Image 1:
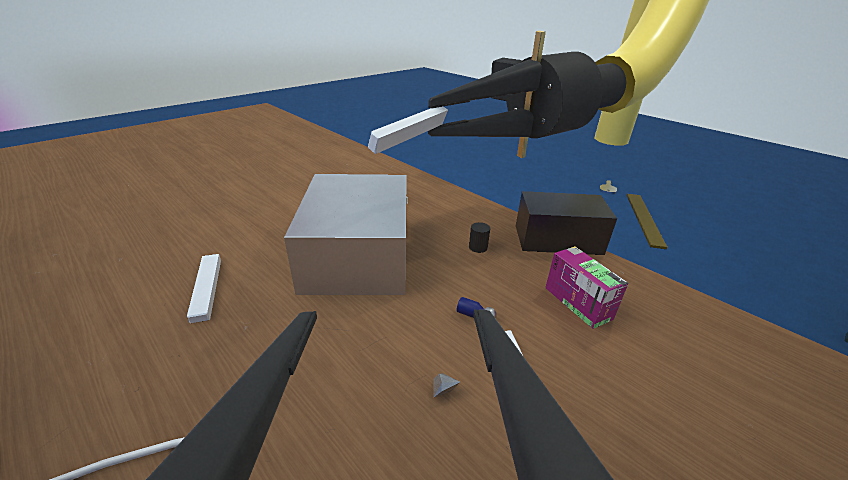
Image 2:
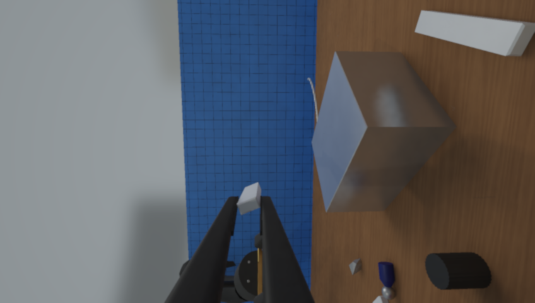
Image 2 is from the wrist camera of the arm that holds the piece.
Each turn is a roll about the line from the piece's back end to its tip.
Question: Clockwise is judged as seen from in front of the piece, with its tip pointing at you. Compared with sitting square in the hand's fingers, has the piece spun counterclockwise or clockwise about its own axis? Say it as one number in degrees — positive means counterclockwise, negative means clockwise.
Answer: -21.6
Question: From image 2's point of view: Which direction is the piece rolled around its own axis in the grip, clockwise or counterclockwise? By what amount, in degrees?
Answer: 21.6° counterclockwise
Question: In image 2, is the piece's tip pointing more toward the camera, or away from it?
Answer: Away
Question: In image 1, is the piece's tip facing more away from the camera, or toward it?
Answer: Toward
